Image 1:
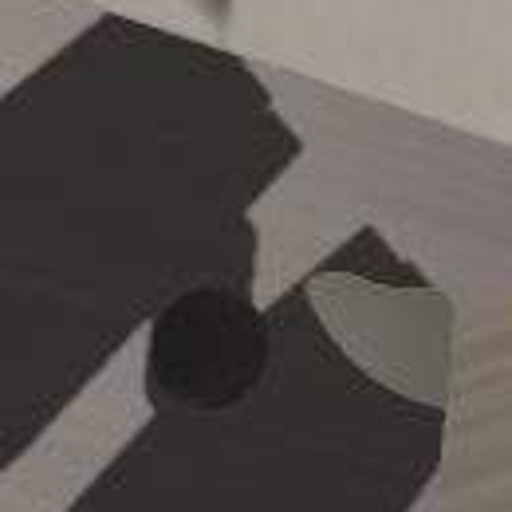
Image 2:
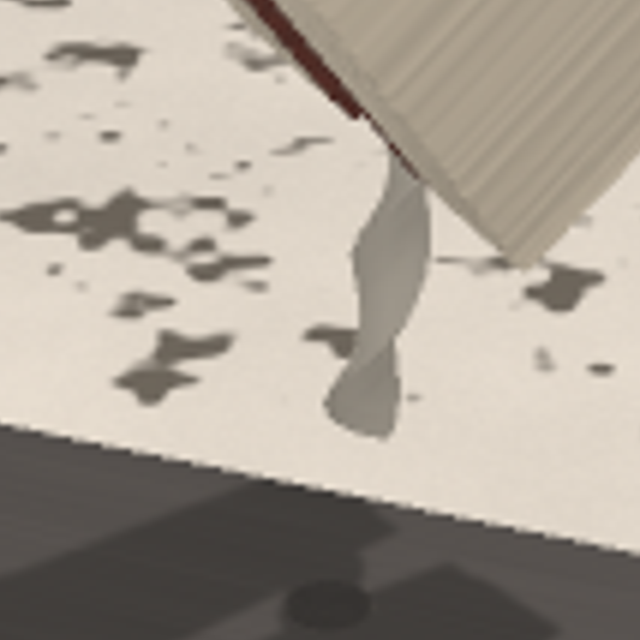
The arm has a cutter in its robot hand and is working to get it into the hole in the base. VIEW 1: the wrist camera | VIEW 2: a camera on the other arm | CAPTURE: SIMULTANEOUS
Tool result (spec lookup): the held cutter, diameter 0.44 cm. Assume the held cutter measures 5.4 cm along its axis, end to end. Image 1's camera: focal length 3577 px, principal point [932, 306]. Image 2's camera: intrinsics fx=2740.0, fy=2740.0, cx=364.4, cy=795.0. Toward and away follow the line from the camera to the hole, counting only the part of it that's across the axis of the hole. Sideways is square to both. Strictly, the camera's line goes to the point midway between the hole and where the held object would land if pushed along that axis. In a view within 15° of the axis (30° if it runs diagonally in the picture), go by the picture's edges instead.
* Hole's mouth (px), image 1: [210, 348]
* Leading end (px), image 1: [347, 297]
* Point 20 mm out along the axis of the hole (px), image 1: [410, 443]
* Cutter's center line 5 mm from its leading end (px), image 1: [415, 339]
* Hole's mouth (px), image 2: [328, 605]
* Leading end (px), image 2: [358, 422]
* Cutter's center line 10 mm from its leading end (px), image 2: [384, 286]
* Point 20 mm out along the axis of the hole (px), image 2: [326, 303]
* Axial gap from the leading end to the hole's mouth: 10.3 mm
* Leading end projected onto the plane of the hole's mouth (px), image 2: [357, 570]
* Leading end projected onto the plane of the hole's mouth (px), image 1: [247, 256]
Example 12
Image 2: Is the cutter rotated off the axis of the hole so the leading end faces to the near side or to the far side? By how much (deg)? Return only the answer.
11 degrees to the far side
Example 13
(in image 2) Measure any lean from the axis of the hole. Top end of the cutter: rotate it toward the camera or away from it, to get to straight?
Away
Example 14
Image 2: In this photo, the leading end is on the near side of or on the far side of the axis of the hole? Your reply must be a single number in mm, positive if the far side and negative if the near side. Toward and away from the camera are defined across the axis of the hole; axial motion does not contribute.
3.8
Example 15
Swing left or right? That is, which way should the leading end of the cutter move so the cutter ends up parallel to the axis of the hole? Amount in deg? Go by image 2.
8 degrees right
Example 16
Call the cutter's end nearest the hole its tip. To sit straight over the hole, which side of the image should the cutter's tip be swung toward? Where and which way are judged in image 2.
Right
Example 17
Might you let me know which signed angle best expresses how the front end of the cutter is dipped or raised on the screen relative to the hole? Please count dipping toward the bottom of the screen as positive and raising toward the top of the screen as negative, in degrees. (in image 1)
-5°
